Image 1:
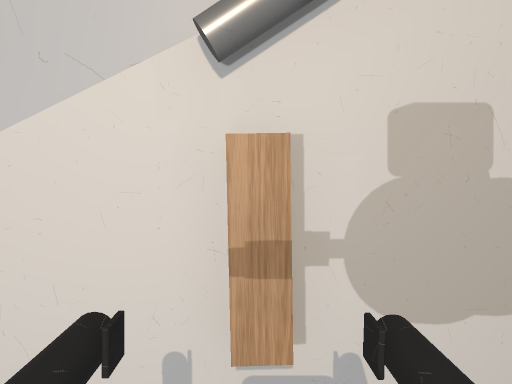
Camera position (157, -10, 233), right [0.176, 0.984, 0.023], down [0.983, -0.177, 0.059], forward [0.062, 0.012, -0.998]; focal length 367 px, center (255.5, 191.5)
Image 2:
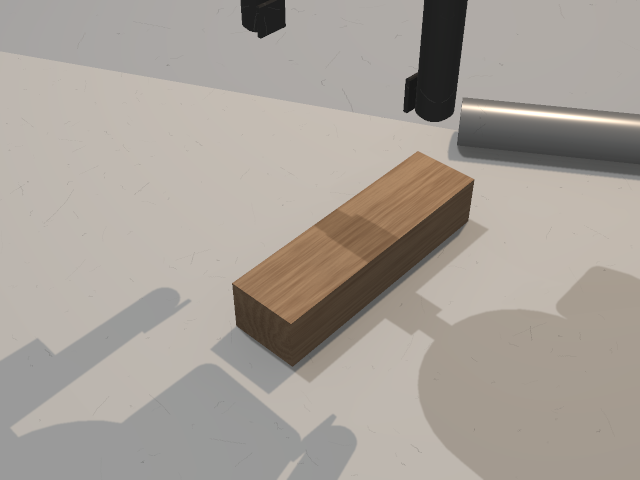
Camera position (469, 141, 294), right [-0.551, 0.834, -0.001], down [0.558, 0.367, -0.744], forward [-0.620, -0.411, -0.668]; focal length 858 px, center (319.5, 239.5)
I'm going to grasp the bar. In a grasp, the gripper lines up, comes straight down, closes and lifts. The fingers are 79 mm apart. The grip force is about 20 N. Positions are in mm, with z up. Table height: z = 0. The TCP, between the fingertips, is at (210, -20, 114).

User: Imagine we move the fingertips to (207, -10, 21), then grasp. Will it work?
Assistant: Yes.

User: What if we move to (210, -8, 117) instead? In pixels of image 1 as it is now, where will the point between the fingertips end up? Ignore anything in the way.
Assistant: (283, 328)

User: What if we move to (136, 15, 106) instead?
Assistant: (309, 95)

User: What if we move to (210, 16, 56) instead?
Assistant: (318, 267)

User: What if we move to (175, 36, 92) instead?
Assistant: (372, 194)

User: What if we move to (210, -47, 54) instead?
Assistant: (193, 289)

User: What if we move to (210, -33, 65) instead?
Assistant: (219, 291)

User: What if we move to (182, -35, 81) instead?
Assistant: (200, 239)
